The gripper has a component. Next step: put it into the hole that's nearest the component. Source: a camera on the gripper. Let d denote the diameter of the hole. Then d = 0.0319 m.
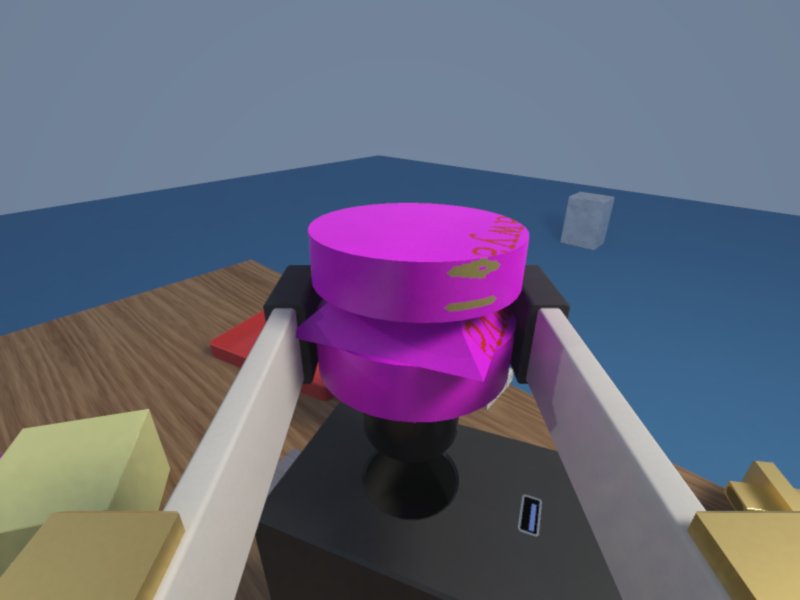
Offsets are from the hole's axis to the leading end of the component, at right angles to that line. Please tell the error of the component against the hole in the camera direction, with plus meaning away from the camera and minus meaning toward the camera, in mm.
+4 mm

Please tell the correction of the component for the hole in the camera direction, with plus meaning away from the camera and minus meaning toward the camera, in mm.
-4 mm

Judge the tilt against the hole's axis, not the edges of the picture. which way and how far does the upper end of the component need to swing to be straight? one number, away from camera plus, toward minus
-3°

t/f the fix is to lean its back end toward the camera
true
